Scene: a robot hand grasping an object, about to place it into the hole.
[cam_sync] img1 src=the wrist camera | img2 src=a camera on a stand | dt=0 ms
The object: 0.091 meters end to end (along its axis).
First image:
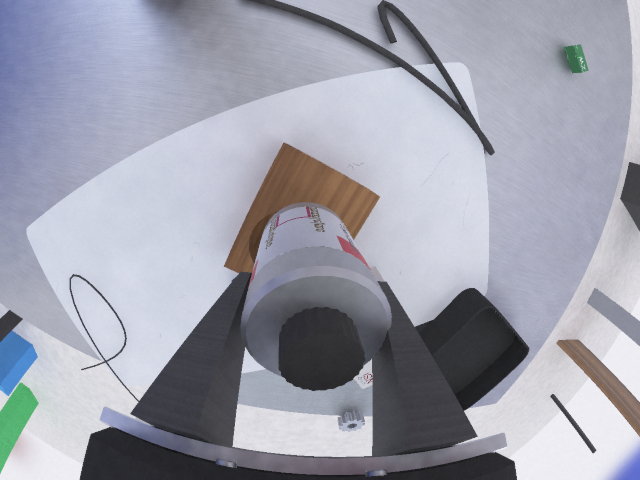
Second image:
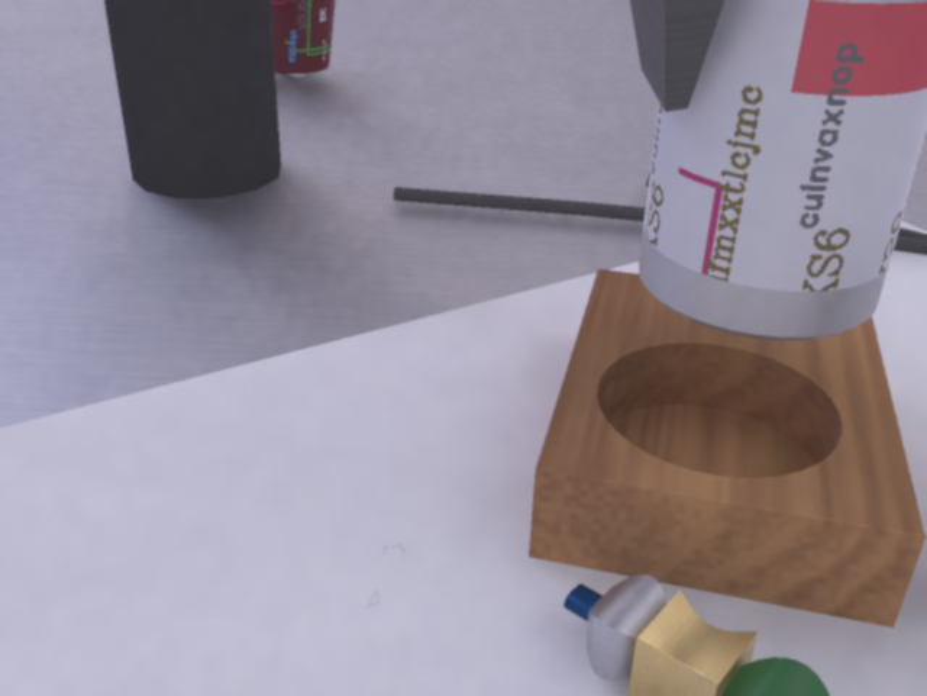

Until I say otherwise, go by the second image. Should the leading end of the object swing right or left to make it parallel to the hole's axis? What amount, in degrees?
Right, 0.1°
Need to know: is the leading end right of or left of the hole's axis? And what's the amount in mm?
Right, 2.9 mm
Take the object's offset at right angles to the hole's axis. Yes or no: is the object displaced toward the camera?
No
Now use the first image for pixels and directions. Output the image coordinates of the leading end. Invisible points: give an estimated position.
(305, 243)
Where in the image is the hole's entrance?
(287, 247)
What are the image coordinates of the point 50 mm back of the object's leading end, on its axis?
(311, 289)
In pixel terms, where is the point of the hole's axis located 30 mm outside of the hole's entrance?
(286, 268)
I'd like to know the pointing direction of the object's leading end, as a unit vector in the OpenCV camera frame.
[-0.10, -0.37, 0.93]
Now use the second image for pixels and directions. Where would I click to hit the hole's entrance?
(716, 403)
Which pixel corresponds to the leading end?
(753, 287)
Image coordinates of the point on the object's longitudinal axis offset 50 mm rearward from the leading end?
(801, 50)
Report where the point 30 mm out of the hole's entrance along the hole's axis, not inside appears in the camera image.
(740, 277)
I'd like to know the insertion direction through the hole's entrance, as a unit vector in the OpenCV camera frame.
[-0.02, 0.86, 0.51]
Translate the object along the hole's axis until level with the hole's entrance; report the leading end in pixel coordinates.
(737, 370)
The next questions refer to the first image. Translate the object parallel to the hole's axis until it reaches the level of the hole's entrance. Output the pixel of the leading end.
(303, 231)
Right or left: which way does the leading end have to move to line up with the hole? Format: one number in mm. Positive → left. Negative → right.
11.1
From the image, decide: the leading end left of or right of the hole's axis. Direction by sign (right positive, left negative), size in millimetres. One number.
11.1
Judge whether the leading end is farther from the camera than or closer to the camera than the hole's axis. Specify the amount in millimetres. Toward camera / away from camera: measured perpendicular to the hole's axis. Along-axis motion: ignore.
Closer, 11.0 mm
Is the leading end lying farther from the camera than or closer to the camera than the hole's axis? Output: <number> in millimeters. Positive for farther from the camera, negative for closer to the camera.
-11.0
